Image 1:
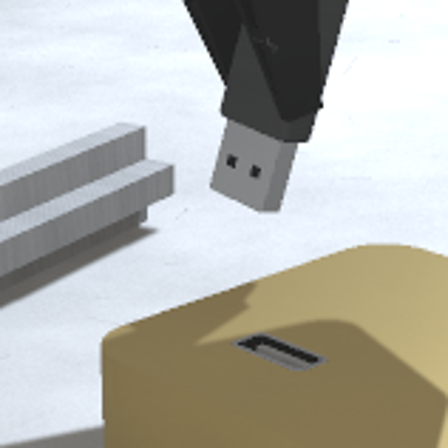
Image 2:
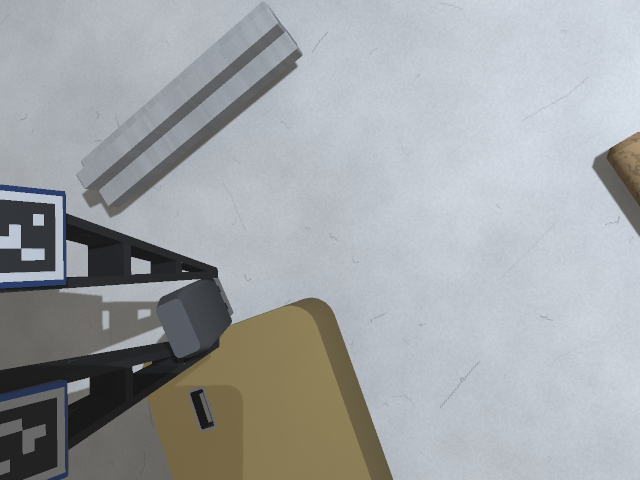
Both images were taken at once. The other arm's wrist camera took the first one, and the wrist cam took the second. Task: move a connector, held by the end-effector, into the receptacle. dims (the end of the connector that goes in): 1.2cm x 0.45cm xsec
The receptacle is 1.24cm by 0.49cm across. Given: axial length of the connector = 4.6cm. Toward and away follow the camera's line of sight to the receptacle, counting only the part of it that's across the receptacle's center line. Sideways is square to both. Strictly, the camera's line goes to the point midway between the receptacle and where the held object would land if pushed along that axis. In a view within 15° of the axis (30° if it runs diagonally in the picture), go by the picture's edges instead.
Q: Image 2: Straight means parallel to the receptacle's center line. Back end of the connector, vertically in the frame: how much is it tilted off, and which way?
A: 8°, down
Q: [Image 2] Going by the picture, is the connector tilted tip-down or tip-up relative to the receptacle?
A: tip-up
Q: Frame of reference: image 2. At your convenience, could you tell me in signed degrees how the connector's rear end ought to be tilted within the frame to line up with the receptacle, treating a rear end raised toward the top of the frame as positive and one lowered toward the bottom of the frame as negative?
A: +8°
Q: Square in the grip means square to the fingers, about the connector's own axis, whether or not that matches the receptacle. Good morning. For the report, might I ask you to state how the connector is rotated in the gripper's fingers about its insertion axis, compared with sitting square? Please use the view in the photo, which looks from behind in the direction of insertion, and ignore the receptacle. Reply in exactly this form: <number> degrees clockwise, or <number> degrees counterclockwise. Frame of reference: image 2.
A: 22 degrees counterclockwise
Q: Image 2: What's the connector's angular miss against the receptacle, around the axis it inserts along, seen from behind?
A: 3 degrees counterclockwise
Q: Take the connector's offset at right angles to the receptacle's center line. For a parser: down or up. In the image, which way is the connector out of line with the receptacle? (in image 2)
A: up
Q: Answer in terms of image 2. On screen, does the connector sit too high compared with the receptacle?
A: Yes
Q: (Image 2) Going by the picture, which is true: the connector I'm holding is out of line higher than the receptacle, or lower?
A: higher
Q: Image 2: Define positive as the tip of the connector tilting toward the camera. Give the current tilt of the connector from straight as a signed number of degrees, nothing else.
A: -14
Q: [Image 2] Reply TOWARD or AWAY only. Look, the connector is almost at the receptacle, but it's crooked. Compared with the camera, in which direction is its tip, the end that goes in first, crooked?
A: AWAY
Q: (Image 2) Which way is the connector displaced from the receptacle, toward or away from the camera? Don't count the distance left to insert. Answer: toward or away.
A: toward
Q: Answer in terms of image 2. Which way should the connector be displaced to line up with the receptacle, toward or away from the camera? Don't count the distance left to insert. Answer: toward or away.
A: away
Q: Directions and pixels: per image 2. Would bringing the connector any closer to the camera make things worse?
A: Yes
